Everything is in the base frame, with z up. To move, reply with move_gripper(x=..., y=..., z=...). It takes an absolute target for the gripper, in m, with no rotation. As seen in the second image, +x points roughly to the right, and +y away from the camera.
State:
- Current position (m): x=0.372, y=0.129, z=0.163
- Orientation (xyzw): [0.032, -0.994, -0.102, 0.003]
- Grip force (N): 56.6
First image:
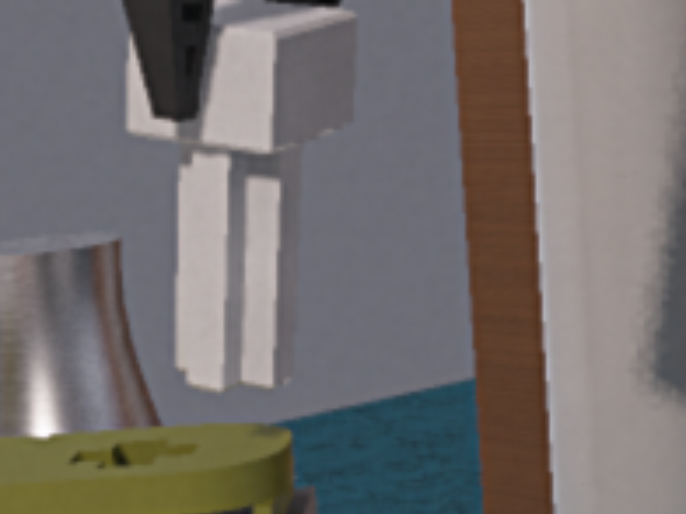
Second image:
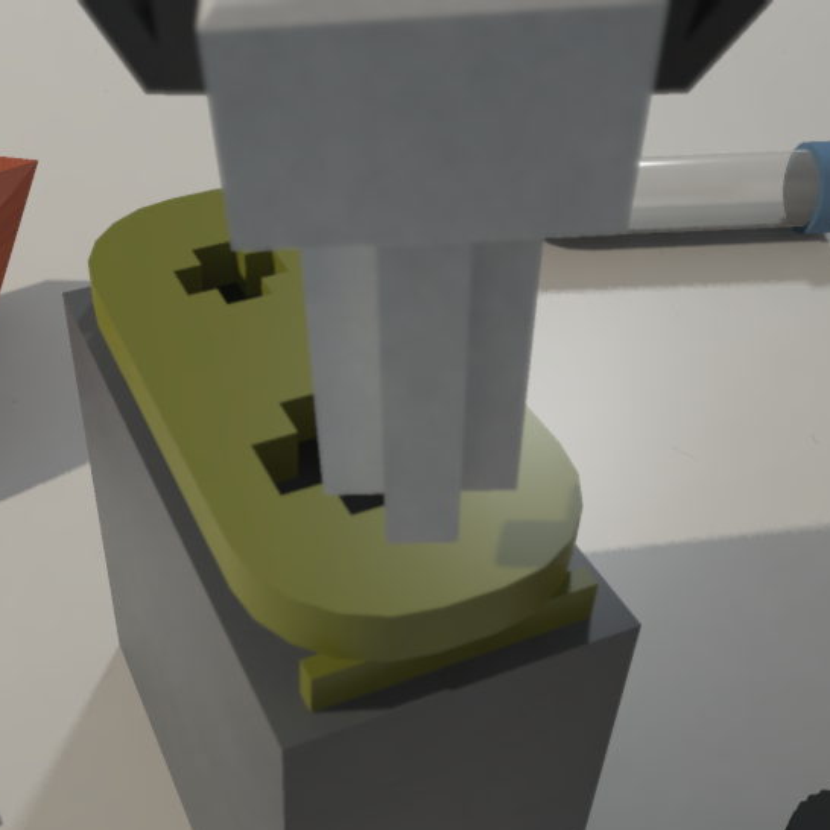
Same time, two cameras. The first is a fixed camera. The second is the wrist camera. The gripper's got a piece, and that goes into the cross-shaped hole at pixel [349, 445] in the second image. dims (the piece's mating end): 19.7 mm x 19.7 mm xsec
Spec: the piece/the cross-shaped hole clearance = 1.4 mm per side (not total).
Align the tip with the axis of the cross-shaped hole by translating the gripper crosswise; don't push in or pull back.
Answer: move_gripper(x=0.364, y=0.147, z=0.163)

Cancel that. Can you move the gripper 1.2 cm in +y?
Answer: move_gripper(x=0.372, y=0.141, z=0.163)

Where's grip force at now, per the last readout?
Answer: 56.6 N
